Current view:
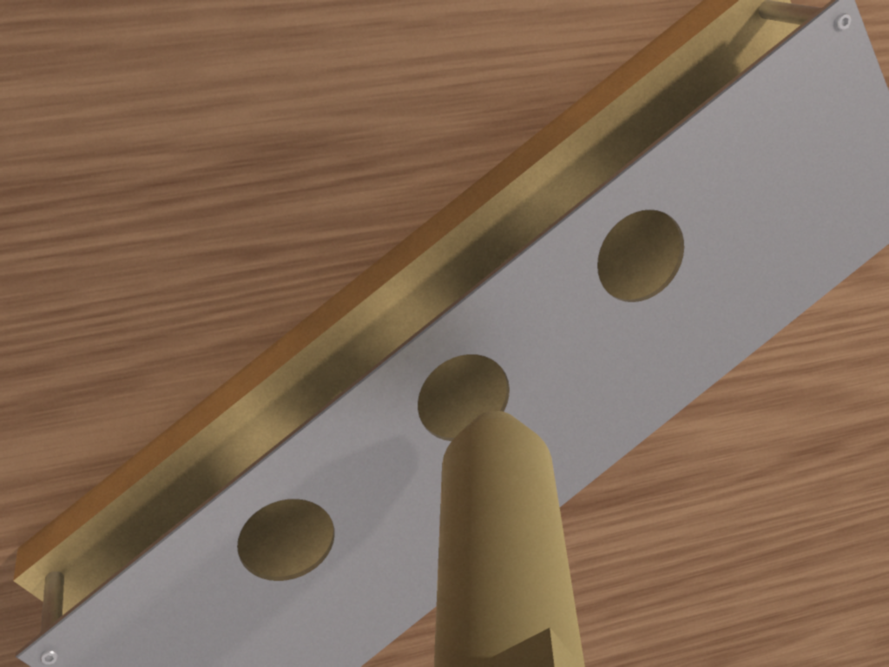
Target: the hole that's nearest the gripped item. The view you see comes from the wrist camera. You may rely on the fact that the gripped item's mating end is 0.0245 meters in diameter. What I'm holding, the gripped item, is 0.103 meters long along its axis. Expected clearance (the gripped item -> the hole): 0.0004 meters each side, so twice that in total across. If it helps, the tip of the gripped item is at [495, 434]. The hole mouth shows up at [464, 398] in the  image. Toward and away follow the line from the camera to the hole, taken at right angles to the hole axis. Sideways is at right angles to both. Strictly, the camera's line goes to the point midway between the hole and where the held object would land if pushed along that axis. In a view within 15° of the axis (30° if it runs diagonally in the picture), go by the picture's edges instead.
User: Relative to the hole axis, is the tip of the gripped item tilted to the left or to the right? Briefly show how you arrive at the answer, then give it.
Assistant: Tip at [495, 434]
50 mm back along its center line: [503, 570]
If it were straight, that would be at [589, 562]
The difference has a component of 74.2 px to the left
At about 5.31 px/mm, that's 74.2 / 5.31 = 14.0 mm
Its rear end leans asin(14.0 / 50) = 16° that way, so its tip points to the right
Answer: Right

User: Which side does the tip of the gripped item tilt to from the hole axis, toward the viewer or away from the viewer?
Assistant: Away

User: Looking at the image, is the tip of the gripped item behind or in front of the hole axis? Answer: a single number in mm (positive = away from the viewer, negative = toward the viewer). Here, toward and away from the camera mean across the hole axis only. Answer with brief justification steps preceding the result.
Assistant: Tip at [495, 434], hole at [464, 398]
Gap along the axis ≈ 24.4 mm
Pushed straight in, it lands at [461, 388]
Its miss has a component of 9.7 px toward the viewer
Scale that way ≈ 3.22 px/mm
Offset = 9.7 / 3.22 = 3.0 mm
Answer: -3.0
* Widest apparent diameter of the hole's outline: 97 px
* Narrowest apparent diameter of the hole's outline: 81 px
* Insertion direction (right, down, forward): [-0.32, -0.39, 0.86]
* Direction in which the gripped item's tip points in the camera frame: [0.01, -0.41, 0.91]
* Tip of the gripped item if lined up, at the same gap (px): [498, 445]
